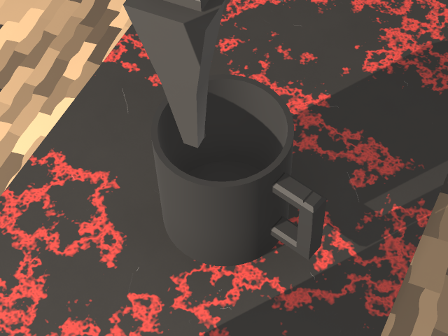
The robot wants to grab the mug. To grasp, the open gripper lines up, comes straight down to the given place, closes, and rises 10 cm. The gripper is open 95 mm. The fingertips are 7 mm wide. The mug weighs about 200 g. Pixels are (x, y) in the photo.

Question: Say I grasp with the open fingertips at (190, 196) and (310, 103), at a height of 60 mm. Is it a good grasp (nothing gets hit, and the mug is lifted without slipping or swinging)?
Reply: No.
